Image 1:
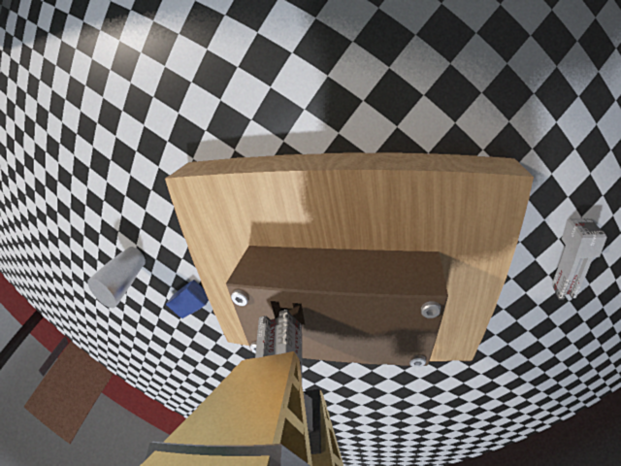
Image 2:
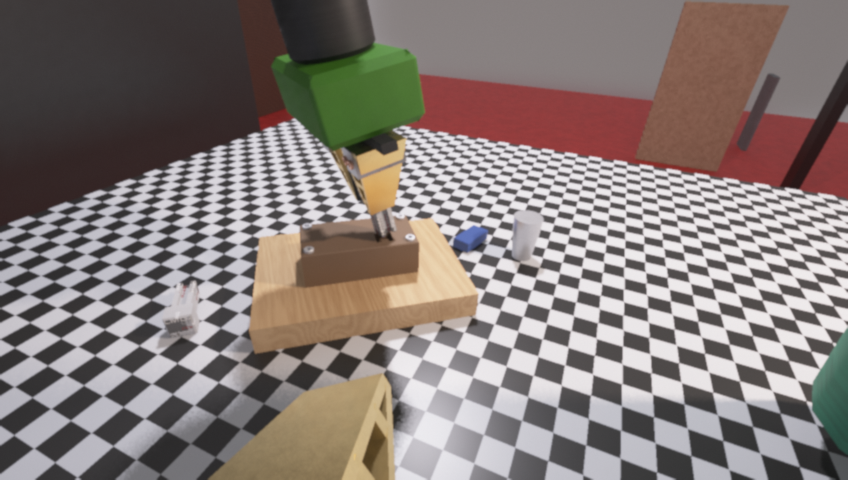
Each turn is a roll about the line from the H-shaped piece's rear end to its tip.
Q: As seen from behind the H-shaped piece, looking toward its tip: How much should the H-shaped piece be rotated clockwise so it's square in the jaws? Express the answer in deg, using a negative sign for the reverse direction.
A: 6

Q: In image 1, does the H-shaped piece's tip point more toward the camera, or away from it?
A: away

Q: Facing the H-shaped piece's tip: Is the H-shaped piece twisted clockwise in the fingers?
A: yes

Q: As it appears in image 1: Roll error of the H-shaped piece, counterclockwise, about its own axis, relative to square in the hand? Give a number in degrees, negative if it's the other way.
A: 6
